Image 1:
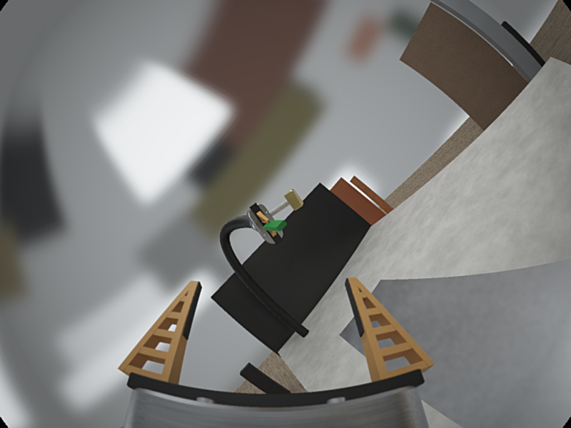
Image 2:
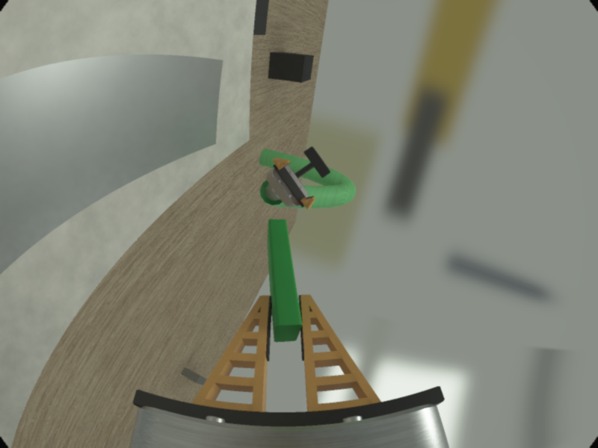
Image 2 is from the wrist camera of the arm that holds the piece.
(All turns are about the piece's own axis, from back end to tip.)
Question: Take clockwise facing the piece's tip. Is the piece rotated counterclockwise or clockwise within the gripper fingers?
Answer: counterclockwise

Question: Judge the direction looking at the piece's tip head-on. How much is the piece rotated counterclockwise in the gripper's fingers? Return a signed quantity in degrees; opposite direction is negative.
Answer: 8
